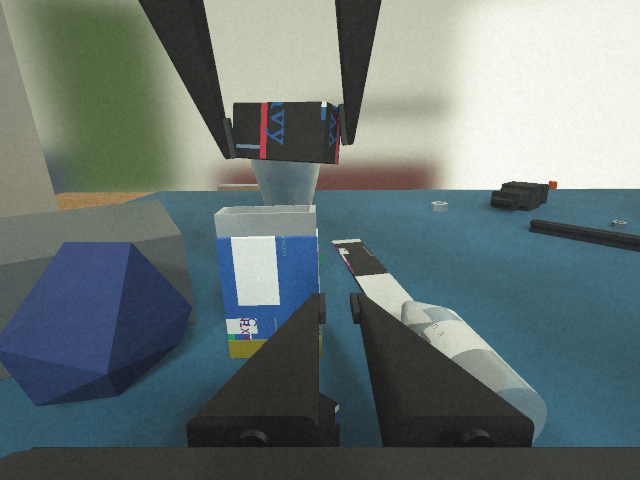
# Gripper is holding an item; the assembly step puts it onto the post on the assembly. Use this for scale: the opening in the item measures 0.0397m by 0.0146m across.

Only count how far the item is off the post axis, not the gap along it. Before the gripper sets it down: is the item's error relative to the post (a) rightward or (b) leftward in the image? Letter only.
a
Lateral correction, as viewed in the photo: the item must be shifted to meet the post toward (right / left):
Left
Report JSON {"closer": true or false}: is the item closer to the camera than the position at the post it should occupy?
{"closer": false}
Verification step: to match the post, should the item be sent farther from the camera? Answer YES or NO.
NO
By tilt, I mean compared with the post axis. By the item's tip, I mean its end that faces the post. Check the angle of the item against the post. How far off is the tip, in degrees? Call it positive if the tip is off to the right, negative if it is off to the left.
-6°
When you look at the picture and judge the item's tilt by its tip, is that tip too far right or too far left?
The tip is too far left.
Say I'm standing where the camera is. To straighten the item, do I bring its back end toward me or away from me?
Toward
